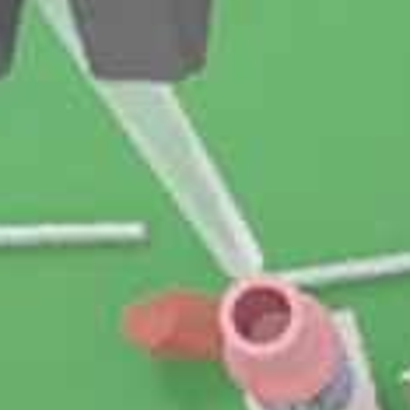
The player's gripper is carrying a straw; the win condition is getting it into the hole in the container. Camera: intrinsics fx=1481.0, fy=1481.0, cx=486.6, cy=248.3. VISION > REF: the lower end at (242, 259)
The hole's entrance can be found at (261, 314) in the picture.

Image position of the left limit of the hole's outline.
(231, 314)
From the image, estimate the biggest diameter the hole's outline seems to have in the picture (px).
61
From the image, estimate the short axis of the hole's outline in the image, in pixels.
59
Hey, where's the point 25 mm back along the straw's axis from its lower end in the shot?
(220, 224)
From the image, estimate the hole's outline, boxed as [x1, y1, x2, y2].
[231, 285, 291, 344]
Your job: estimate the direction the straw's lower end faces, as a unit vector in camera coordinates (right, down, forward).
[-0.03, 0.22, 0.98]
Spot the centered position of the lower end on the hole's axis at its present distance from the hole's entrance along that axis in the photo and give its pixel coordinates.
(230, 266)
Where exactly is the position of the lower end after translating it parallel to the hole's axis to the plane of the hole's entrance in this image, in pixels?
(271, 308)
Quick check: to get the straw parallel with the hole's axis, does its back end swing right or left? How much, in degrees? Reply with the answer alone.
0°
